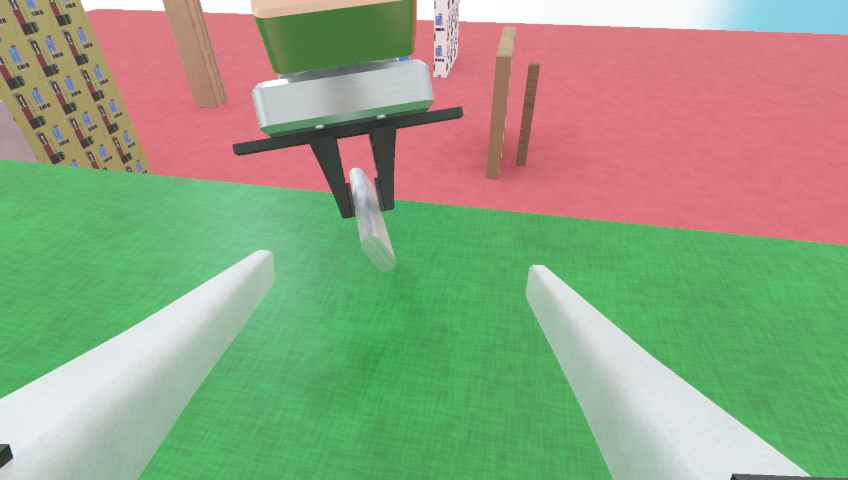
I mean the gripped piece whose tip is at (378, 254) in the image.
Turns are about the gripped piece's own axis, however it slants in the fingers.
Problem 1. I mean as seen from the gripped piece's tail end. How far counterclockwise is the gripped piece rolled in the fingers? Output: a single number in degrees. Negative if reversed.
-25

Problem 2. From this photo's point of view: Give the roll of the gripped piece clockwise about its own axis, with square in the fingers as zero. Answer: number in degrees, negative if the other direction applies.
-25

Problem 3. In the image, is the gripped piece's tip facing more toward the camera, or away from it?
Toward
